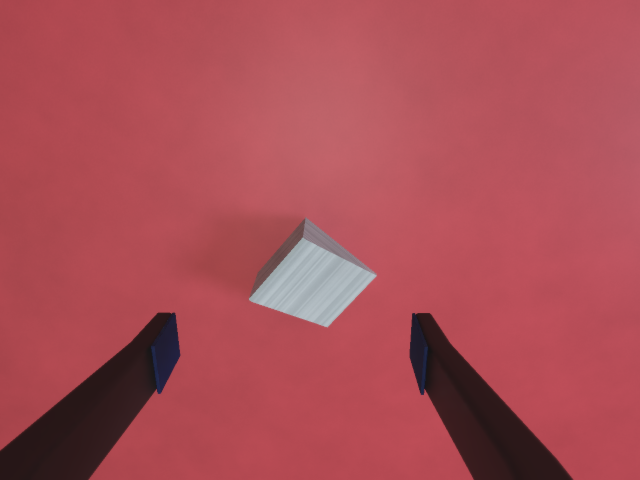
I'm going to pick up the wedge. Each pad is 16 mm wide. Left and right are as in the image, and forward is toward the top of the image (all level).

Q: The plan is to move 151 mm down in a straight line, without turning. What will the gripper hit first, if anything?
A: The table
